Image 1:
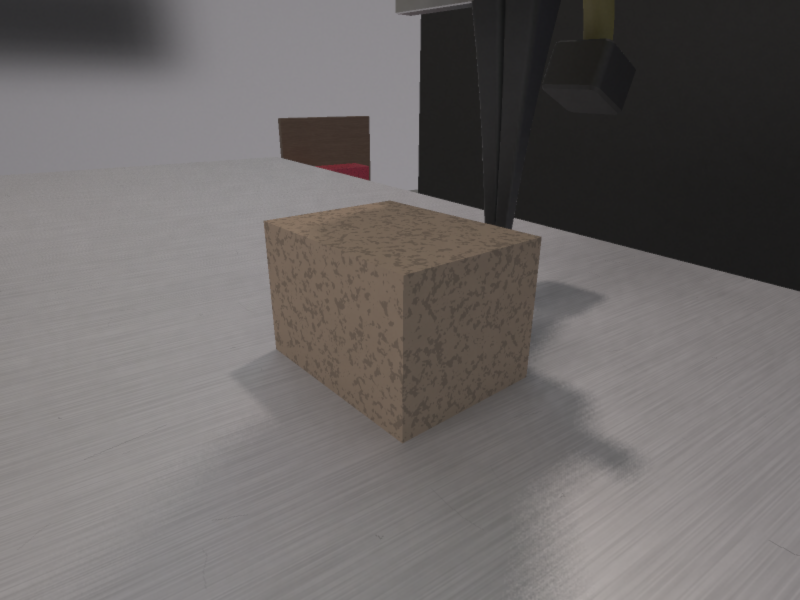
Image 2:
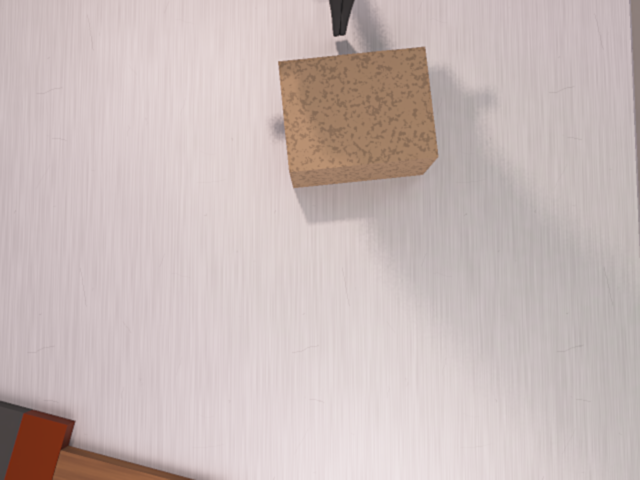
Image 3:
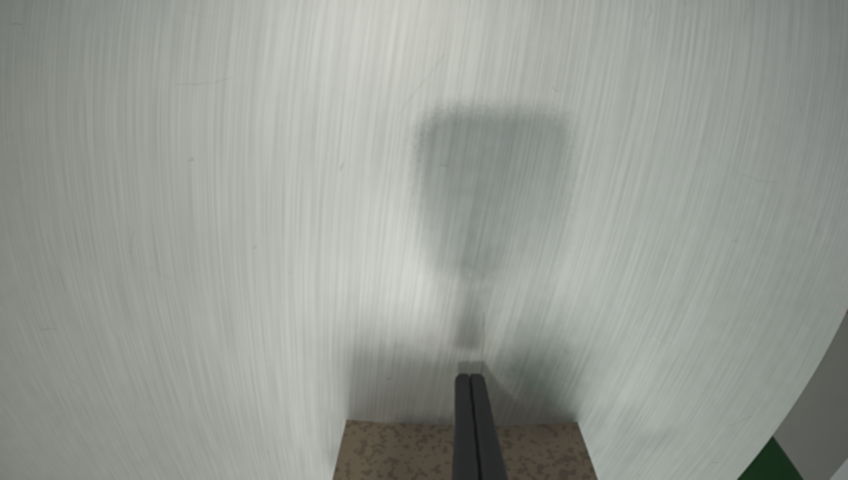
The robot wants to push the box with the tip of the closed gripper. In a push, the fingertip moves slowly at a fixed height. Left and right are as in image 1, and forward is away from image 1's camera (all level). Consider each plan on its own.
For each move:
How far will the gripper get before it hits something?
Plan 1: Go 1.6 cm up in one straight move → All the way
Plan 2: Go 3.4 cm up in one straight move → All the way
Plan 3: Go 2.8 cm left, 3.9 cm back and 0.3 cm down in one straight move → About 2.7 cm
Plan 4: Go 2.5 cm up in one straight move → All the way
